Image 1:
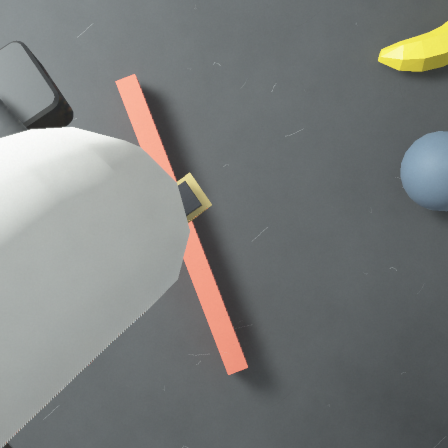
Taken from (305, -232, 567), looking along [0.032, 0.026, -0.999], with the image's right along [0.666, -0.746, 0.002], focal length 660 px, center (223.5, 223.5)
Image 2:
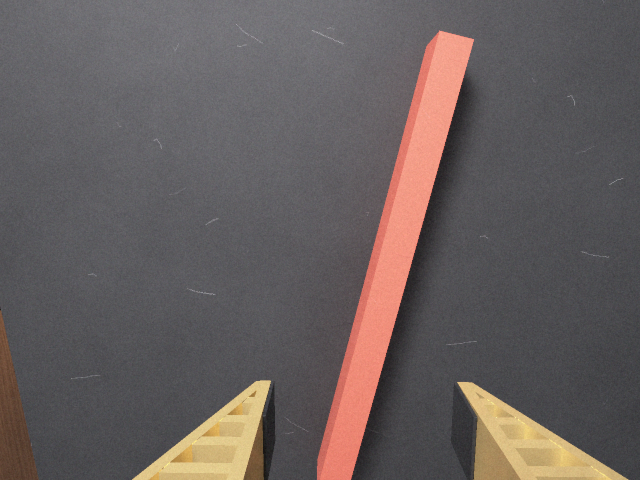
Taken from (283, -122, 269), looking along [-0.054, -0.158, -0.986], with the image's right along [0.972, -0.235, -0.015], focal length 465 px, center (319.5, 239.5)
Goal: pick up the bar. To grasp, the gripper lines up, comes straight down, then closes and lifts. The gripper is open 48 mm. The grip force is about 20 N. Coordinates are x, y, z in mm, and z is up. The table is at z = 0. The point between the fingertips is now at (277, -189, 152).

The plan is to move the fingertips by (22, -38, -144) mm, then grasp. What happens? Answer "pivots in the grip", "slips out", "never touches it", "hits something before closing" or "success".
hits something before closing

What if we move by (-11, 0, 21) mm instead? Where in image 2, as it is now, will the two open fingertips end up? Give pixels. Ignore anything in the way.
(217, 468) and (427, 471)

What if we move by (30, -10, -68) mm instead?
(369, 330) and (485, 331)

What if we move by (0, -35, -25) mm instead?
(309, 466) and (452, 467)

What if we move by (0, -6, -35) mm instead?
(290, 374) and (429, 375)

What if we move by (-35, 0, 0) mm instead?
(151, 437) and (325, 439)

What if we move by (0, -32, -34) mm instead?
(307, 442) and (444, 443)
